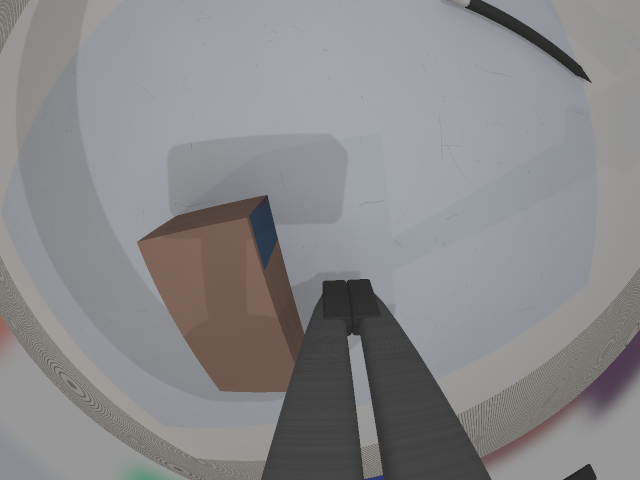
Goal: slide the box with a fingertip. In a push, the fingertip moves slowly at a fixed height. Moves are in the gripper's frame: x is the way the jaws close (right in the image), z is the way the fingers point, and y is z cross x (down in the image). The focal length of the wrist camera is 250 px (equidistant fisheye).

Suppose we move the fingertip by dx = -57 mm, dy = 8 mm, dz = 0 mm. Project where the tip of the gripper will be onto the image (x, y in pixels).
(228, 302)

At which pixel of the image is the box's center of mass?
(236, 308)

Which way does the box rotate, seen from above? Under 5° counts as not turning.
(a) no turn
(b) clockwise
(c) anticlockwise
a

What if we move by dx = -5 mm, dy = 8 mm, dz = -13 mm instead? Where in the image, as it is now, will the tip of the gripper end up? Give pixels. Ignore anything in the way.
(337, 320)

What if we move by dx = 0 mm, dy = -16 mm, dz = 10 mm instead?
(344, 247)

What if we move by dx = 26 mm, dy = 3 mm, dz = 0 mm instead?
(399, 290)
